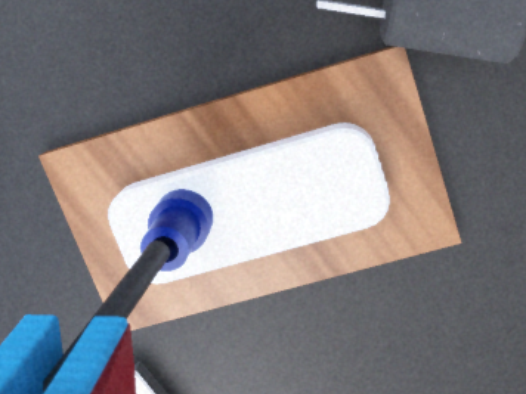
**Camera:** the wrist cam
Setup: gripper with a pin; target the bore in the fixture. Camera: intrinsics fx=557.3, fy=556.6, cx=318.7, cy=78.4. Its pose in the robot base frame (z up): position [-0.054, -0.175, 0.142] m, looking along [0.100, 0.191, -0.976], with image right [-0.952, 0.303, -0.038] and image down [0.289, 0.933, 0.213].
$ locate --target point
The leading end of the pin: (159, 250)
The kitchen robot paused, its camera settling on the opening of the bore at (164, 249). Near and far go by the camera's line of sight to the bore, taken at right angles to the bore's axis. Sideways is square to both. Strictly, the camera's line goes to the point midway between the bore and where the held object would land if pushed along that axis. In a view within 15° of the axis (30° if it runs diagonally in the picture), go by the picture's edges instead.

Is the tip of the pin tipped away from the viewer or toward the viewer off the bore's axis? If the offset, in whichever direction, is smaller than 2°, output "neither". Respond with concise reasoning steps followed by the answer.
If it were straight, the pin would be seen about 34° from end-on
It's seen about 42° from end-on
Its tail end leans 42 - 34 = 8° away from the viewer, so its tip points toward the viewer
Answer: Toward
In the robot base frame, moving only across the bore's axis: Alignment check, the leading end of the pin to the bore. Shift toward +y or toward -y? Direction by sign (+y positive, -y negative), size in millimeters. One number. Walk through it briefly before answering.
Move to the right ≈ 0.9 mm, along [-0.65, 0.76, 0.00]
Move away from the viewer ≈ 0.9 mm, along [0.76, 0.65, 0.00]
y: 0.9 × 0.76 + 0.9 × 0.65 = 1.3 mm
Answer: 1.3
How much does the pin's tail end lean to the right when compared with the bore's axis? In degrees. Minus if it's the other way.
-3
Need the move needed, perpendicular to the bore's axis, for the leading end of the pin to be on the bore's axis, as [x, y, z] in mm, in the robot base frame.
[0.1, 1.3, 0.0]
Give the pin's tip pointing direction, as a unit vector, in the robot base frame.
[-0.14, -0.05, -0.99]
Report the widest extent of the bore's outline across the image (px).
29
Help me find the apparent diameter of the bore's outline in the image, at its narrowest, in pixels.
26
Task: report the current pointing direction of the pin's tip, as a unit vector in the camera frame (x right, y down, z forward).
[0.16, -0.30, 0.94]
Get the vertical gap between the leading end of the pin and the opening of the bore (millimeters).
2.4
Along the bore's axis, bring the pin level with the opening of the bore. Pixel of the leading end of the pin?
(162, 244)
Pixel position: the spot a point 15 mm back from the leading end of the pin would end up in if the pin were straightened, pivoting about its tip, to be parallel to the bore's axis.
(135, 288)
